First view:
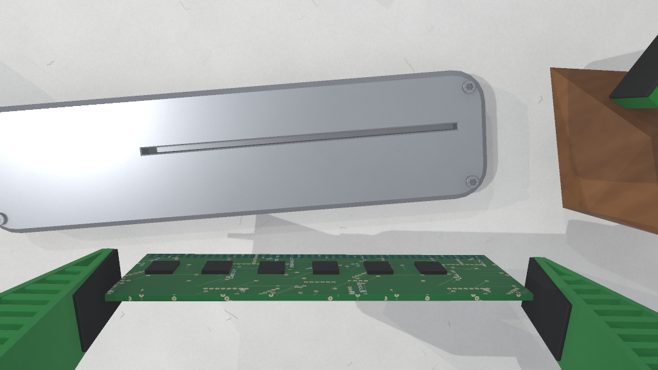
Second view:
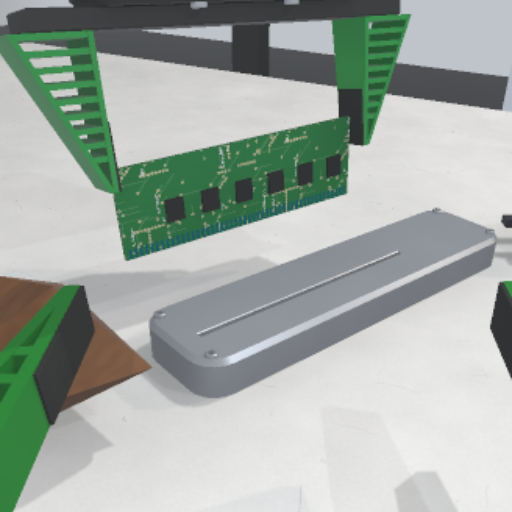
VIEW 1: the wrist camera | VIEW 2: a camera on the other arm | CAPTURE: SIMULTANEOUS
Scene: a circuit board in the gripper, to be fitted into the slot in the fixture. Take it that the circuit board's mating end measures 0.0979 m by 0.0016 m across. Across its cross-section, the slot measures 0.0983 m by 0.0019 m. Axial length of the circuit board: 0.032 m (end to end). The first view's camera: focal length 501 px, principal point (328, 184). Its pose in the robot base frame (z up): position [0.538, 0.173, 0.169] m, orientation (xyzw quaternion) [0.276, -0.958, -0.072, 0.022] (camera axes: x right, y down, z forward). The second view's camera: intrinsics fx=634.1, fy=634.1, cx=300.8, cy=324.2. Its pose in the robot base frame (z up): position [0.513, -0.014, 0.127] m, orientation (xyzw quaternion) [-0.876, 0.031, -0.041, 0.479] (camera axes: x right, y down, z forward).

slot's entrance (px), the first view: (299, 138)
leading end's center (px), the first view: (319, 256)
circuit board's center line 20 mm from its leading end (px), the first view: (322, 280)
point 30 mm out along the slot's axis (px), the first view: (292, 145)
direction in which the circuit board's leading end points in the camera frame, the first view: [-0.06, -0.15, 0.99]
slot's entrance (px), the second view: (312, 288)
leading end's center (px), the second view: (246, 223)
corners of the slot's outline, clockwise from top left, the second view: (203, 331), (394, 252), (398, 254), (207, 333)
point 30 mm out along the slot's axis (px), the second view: (316, 210)
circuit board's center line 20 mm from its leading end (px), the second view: (243, 173)
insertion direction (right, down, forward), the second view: [-0.04, 0.84, 0.54]
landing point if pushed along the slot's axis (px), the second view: (246, 257)
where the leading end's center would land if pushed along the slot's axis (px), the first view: (319, 243)

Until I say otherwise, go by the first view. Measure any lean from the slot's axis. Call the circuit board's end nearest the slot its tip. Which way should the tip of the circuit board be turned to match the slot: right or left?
Right

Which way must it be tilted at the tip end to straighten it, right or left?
right

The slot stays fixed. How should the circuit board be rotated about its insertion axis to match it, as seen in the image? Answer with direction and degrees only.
counterclockwise 5.8 degrees

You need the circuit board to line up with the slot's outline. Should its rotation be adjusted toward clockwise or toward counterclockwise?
It should be adjusted toward counterclockwise.

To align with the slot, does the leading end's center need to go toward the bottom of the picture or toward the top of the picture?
up

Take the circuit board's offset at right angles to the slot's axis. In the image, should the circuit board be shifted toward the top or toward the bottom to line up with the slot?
Toward the top

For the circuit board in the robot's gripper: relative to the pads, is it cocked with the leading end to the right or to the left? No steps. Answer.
left
